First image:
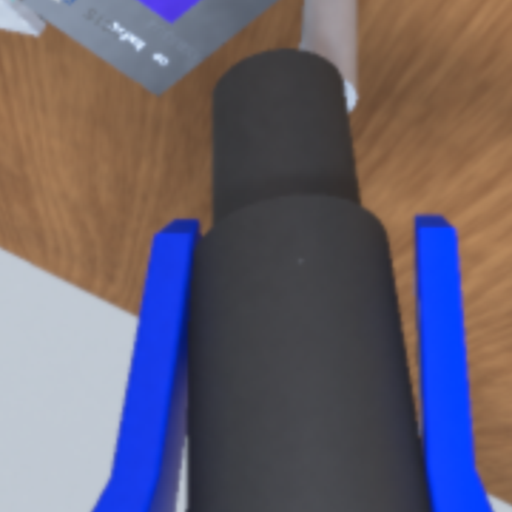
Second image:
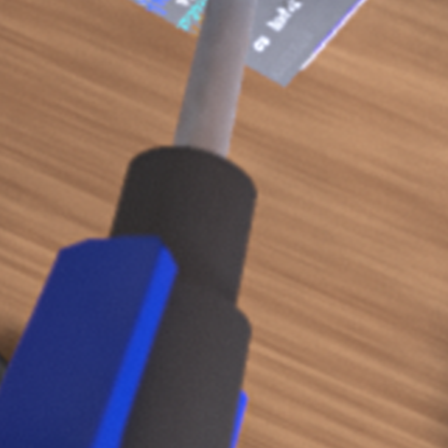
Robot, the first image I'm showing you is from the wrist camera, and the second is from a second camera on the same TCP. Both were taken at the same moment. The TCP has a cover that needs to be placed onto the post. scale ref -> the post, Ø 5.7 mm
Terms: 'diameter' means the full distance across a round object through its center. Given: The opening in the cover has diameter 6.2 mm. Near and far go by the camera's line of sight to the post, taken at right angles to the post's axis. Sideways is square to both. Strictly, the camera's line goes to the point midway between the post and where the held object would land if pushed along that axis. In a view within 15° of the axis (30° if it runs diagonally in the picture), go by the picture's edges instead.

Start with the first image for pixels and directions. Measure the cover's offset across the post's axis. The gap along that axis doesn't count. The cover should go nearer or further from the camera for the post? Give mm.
Further, 1.9 mm.
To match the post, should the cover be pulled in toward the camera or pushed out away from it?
Pushed out
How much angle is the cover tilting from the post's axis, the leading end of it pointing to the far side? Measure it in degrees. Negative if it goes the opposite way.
-4
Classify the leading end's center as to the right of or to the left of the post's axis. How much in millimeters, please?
Left, 4.5 mm
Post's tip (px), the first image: [326, 97]
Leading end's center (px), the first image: [278, 93]
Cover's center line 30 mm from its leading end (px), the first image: [304, 458]
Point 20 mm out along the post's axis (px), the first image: [318, 300]
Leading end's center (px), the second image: [193, 183]
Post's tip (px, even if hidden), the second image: [187, 204]
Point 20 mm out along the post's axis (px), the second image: [154, 359]
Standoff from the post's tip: 1.6 mm
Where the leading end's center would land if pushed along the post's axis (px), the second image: [195, 172]
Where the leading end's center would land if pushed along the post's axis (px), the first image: [279, 80]
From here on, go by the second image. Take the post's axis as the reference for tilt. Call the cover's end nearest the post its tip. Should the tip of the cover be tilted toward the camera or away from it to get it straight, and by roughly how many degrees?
Away from the camera, 9°
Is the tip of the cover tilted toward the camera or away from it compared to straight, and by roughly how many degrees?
Toward the camera, 9°
